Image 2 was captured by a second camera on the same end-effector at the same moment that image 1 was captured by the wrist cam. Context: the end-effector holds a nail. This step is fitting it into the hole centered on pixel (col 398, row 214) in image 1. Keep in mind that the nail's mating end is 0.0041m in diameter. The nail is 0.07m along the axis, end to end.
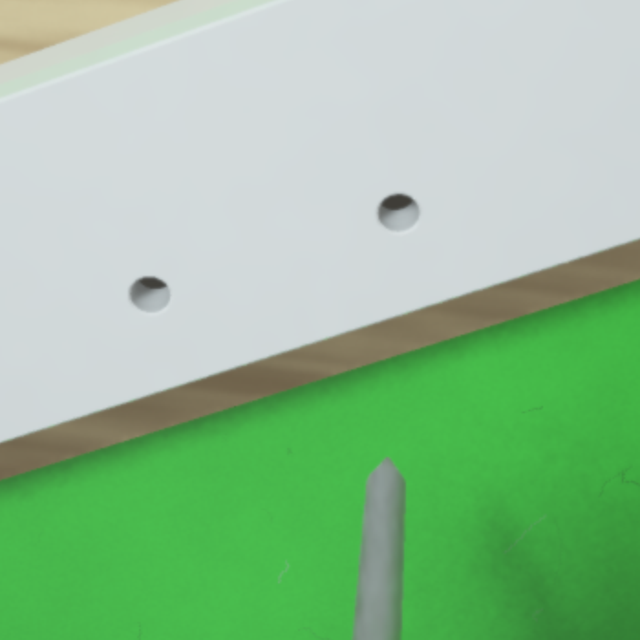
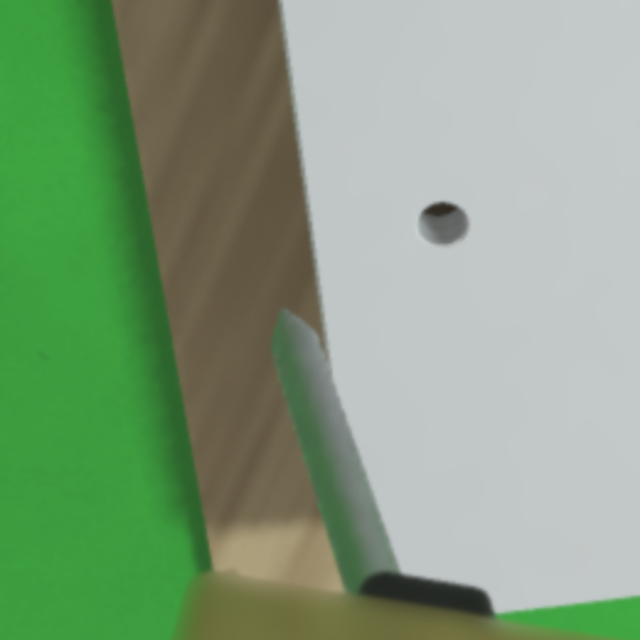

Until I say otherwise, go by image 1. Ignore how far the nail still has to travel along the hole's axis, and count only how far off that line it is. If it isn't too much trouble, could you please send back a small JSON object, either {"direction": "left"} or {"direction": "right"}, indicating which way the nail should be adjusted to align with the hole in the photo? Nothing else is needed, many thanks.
{"direction": "right"}
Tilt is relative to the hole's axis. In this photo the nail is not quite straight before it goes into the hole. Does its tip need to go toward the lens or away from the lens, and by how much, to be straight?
Toward the lens, 9°
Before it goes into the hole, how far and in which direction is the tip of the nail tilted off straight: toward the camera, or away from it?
9° away from the camera
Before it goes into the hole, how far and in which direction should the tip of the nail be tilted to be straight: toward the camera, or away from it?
9° toward the camera
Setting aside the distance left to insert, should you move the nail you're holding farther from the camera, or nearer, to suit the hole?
Nearer
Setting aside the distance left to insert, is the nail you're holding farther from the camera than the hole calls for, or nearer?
Farther
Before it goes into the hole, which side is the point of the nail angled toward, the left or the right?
It's angled toward the right.
